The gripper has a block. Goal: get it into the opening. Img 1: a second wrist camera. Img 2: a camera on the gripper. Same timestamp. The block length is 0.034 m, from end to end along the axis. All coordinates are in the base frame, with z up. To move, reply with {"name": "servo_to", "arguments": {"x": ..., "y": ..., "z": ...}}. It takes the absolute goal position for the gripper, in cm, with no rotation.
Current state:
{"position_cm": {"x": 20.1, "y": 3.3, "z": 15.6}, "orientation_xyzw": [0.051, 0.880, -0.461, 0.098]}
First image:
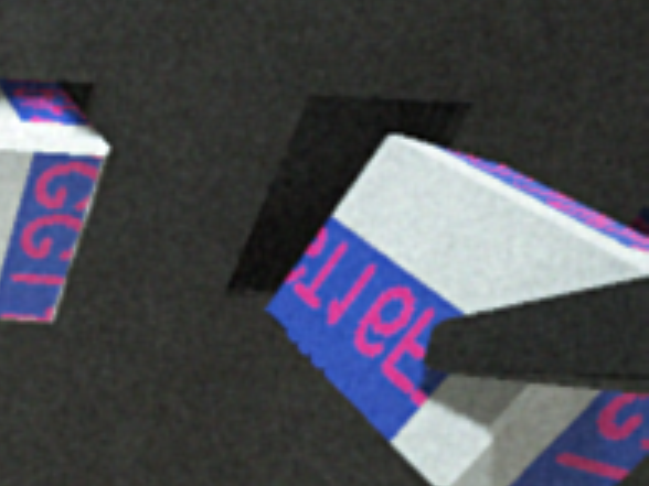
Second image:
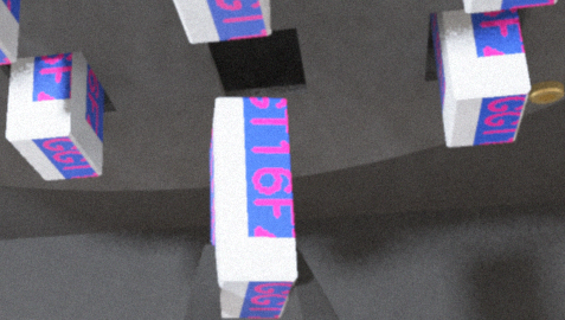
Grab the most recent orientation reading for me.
[0.051, 0.880, -0.461, 0.098]

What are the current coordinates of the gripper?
{"x": 20.1, "y": 3.3, "z": 15.6}
